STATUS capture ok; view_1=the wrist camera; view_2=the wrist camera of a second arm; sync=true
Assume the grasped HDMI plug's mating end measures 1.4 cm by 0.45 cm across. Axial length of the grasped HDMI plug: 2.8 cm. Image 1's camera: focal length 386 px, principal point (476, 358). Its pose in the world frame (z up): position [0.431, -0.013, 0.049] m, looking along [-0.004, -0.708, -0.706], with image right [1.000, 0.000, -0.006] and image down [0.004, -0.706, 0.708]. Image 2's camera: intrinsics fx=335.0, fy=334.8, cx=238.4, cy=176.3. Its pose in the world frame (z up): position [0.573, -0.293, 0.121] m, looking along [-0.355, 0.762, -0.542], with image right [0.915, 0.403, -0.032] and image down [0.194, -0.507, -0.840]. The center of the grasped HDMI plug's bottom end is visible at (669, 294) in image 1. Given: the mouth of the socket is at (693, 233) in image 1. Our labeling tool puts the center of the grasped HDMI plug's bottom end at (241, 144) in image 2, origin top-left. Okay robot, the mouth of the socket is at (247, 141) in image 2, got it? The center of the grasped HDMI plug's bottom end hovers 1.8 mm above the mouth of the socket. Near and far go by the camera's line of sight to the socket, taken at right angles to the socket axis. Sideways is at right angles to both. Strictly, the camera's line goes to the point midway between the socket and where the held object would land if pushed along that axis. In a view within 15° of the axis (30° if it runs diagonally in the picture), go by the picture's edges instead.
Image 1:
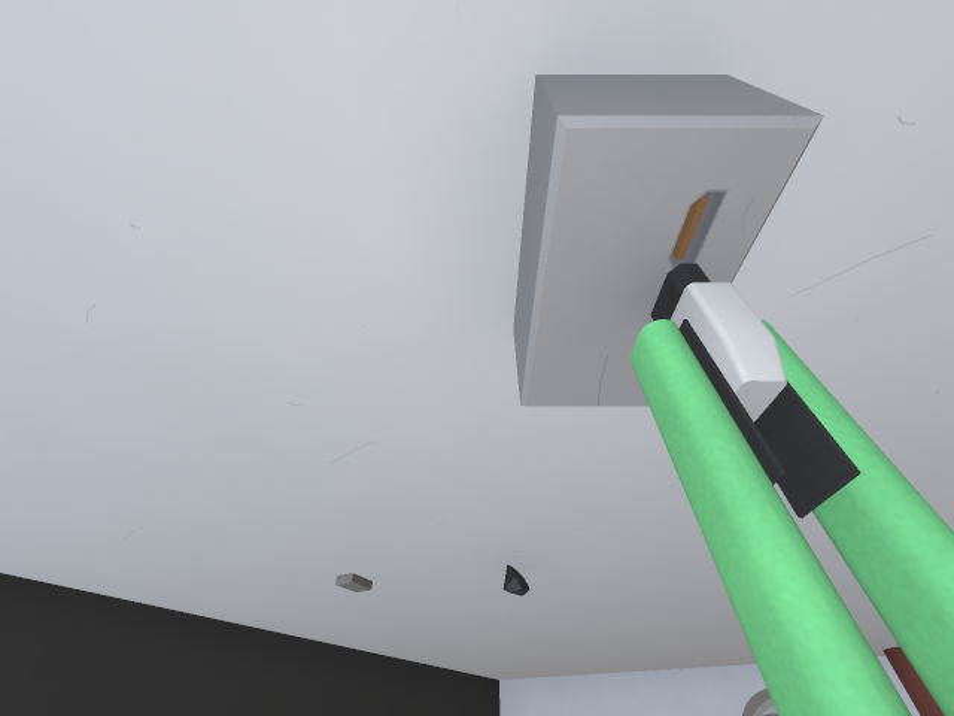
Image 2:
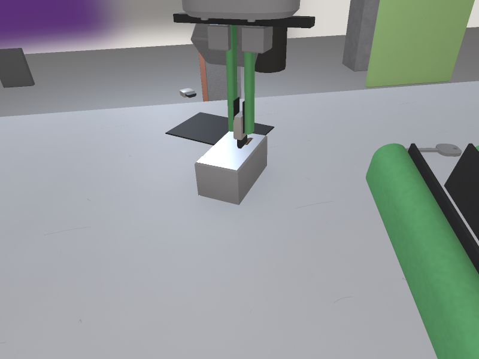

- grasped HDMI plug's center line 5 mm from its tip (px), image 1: (679, 310)
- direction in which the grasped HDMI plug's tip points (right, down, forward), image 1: [0.01, -0.71, 0.71]
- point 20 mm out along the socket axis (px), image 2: (247, 120)
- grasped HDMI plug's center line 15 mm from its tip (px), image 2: (241, 129)
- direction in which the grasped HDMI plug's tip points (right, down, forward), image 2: [0.03, 0.84, 0.54]
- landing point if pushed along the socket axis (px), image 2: (242, 146)
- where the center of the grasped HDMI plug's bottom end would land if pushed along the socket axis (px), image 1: (666, 289)
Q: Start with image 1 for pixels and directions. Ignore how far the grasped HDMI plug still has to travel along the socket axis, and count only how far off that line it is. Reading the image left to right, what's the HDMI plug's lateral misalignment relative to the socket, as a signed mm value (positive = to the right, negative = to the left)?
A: -8.5 mm
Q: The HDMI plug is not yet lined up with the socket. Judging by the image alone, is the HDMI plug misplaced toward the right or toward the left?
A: Toward the left
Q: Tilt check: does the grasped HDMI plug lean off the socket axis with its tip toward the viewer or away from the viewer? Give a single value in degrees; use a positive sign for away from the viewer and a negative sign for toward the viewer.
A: 0
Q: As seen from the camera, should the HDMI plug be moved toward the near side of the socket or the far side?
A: near
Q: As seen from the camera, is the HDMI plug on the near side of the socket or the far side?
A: far
